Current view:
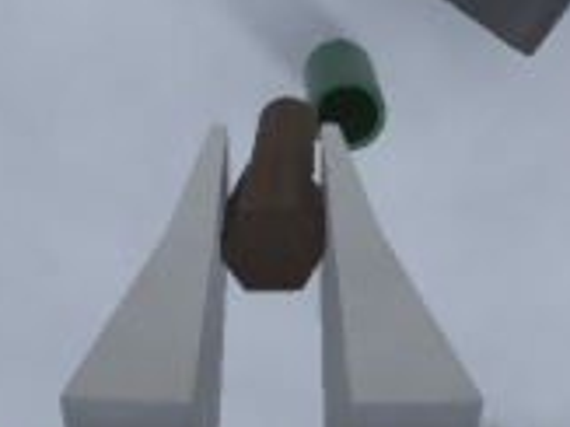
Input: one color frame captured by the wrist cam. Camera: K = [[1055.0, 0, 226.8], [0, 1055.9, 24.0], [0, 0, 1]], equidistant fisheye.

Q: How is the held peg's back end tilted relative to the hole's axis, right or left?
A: left
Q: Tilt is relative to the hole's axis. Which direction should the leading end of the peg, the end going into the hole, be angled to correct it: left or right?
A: left
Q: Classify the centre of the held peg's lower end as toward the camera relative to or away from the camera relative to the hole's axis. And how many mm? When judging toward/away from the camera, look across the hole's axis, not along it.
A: toward, 2 mm
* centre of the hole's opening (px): (347, 114)
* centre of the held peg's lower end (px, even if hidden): (287, 122)
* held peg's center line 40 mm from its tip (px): (272, 235)
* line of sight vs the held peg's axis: 20°
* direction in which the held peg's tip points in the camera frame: [0.10, -0.24, 0.96]
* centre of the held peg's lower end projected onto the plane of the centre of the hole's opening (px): (287, 111)
